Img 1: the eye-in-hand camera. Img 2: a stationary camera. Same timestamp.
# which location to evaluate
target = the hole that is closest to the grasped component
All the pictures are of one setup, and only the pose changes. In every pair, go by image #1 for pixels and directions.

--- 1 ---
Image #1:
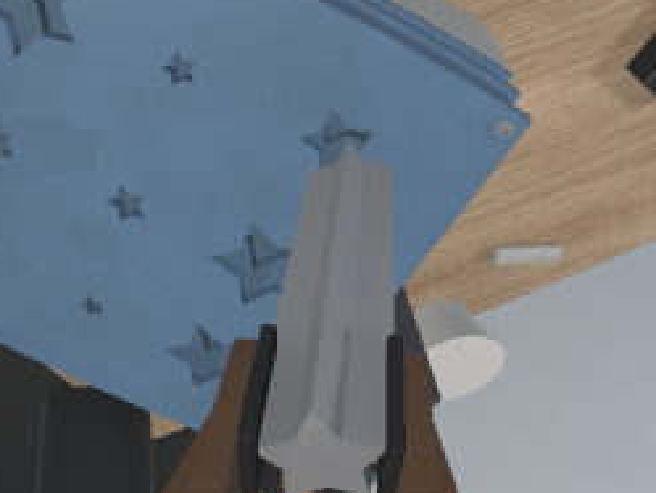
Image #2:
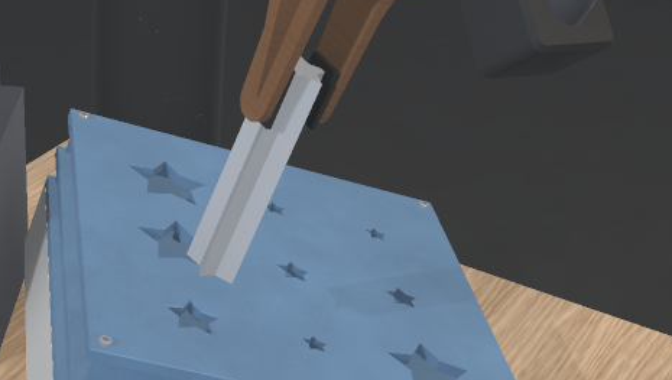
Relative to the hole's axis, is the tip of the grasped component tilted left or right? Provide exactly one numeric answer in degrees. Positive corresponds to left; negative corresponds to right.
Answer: +1

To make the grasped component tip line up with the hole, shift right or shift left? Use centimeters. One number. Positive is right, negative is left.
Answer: -0.48

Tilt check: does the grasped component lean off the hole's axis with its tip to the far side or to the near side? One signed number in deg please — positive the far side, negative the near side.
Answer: +3

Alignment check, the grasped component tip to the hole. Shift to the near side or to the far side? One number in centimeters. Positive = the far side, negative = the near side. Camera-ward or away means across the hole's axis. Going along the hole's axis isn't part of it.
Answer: +0.55
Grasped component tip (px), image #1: [352, 179]
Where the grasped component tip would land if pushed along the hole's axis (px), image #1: [358, 131]
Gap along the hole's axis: 2.59 cm

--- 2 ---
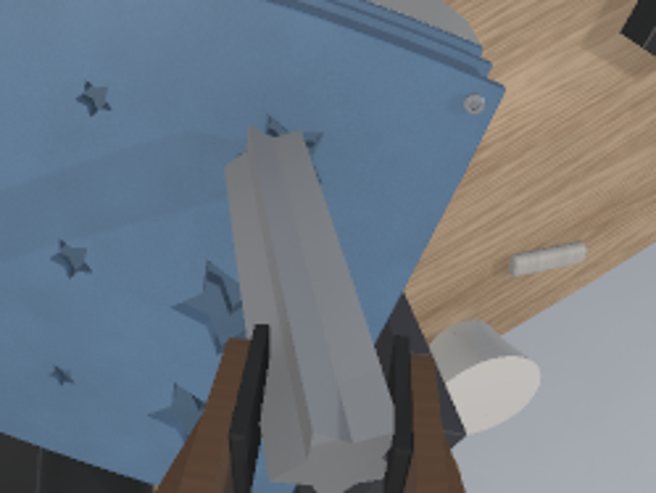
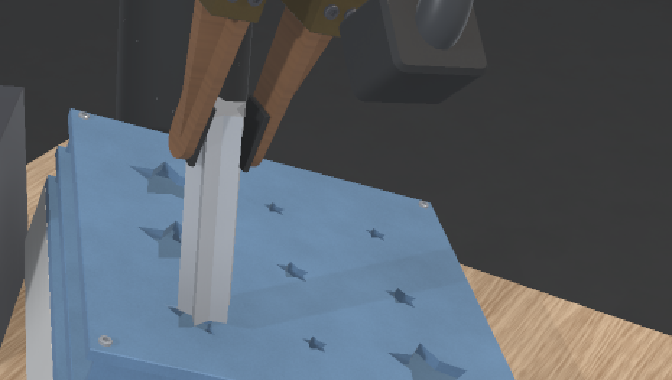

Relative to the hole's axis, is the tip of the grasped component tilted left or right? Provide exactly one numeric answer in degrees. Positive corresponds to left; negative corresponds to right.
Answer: +16

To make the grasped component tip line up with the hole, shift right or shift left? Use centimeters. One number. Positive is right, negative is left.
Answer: +0.34

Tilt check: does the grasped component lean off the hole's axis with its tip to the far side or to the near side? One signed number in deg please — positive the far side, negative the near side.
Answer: -1
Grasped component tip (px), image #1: [268, 159]
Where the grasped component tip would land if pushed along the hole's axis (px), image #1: [270, 153]
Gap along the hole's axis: 0.29 cm

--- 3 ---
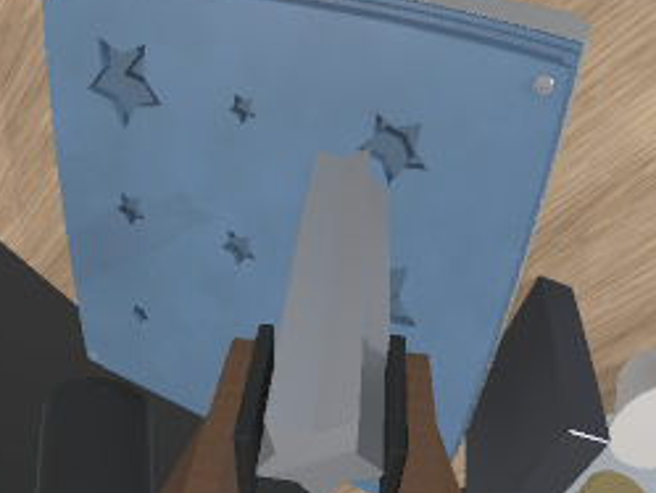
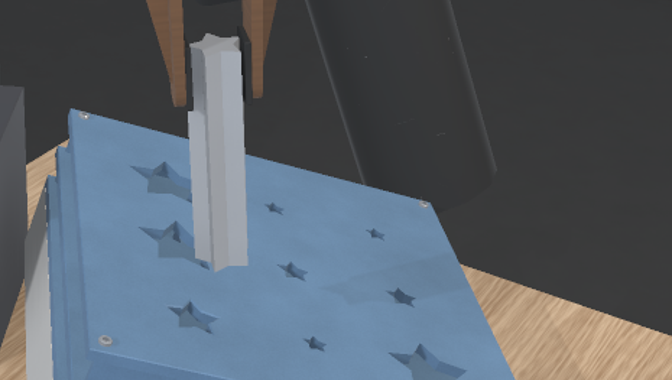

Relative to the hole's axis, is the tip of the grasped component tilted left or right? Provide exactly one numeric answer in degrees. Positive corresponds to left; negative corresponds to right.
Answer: +22

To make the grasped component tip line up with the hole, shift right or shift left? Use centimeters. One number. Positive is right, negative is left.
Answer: +0.15

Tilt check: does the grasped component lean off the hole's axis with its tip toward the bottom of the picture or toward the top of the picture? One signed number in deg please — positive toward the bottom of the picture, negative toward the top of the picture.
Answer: -2

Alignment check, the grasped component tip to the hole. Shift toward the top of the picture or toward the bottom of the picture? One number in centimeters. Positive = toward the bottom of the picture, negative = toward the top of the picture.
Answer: +0.15
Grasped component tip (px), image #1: [346, 180]
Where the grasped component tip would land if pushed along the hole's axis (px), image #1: [387, 143]
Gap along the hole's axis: 2.71 cm

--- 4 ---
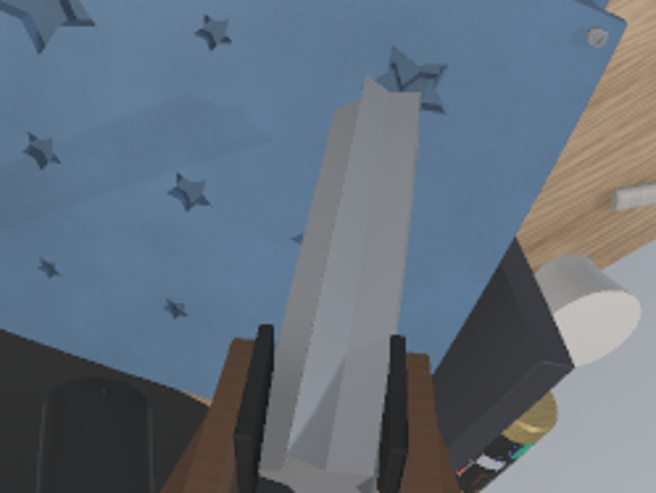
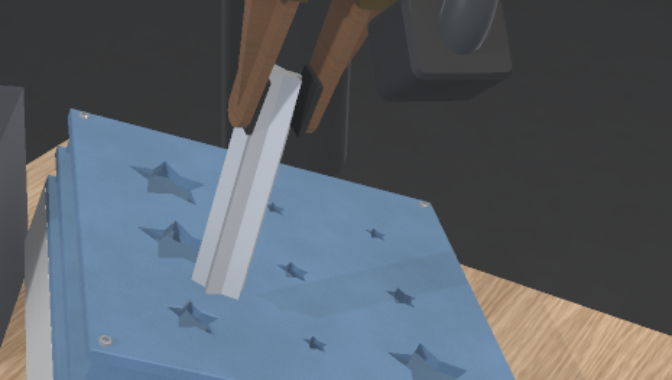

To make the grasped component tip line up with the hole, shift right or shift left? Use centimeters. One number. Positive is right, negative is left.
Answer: +0.49

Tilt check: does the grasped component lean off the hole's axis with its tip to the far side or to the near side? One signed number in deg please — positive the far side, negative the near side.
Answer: -11
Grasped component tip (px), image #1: [382, 111]
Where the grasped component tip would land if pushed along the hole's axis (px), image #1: [387, 86]
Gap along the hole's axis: 1.32 cm

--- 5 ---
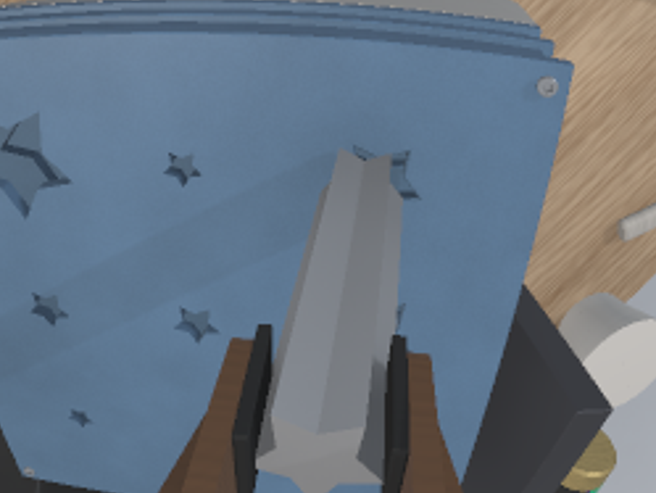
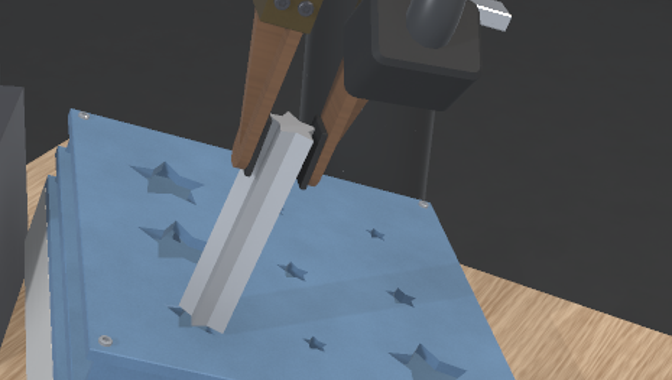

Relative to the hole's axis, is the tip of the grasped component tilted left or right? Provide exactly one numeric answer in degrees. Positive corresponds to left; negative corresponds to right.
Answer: -2

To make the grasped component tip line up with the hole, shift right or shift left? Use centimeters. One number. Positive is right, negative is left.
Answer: +0.37

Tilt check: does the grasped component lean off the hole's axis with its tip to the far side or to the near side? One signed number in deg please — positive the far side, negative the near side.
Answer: 0

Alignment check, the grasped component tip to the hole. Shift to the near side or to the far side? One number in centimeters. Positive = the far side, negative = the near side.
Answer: +0.05
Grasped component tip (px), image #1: [363, 182]
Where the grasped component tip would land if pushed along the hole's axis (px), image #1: [363, 179]
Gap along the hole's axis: 0.11 cm
